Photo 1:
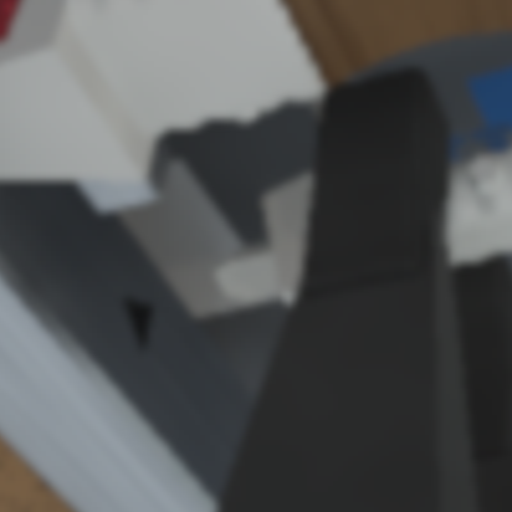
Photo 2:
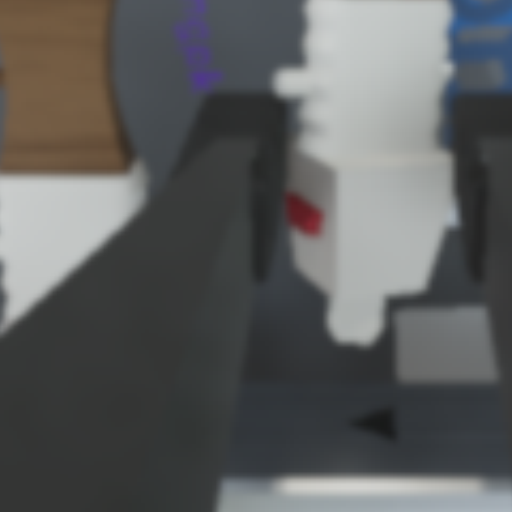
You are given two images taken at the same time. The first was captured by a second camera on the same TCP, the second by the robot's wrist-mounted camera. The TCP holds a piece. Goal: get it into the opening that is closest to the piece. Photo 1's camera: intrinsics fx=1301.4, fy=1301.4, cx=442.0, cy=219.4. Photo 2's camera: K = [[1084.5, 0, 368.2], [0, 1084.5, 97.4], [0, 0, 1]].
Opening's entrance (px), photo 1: (139, 319)
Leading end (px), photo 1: (219, 276)
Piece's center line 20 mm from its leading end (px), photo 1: (405, 228)
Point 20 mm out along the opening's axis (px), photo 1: (314, 283)
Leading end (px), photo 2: (354, 338)
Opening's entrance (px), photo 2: (377, 422)
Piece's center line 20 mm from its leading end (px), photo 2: (367, 168)
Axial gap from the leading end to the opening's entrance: 10.4 mm
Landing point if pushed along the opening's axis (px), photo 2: (354, 416)
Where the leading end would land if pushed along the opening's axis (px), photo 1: (129, 295)
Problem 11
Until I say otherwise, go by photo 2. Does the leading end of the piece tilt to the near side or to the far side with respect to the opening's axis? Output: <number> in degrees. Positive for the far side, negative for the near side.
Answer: -7.7
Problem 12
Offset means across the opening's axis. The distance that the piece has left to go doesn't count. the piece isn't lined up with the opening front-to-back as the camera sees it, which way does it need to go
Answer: forward, toward the camera
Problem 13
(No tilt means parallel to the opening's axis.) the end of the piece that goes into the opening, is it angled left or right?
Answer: left
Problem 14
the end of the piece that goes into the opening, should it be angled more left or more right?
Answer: right
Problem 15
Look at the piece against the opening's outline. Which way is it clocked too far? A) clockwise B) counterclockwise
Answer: B
